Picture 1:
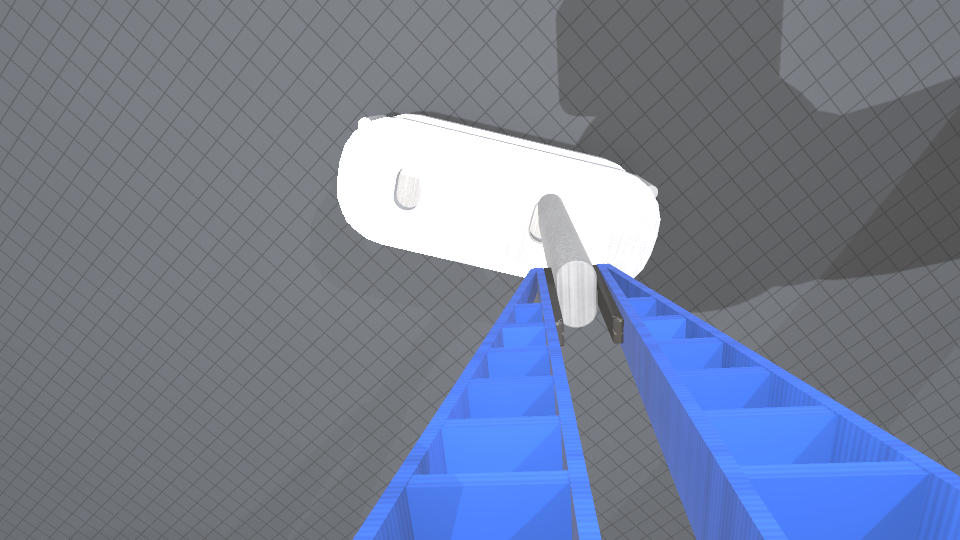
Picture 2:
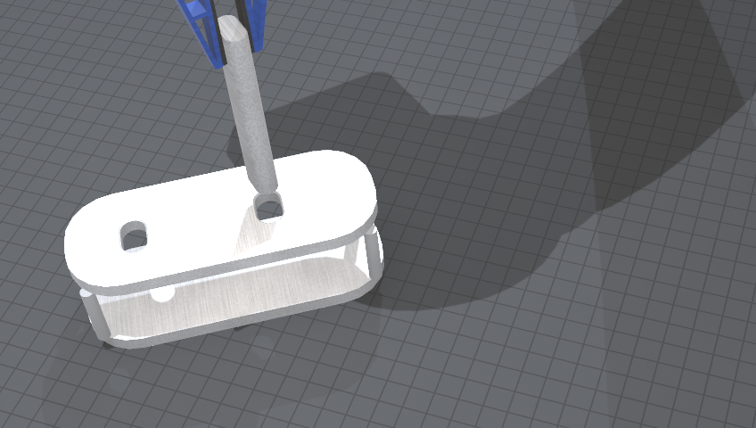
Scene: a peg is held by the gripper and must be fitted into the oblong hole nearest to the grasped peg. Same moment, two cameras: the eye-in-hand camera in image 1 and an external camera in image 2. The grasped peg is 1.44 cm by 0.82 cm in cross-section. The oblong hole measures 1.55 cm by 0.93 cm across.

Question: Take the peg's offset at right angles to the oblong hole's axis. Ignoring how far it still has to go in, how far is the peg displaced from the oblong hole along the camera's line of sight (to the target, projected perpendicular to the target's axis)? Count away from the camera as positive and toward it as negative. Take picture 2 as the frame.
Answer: +4.5 mm
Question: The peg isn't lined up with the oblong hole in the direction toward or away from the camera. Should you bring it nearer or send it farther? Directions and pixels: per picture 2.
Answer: Nearer
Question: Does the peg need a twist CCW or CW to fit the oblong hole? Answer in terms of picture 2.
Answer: It needs an 18° twist CW.
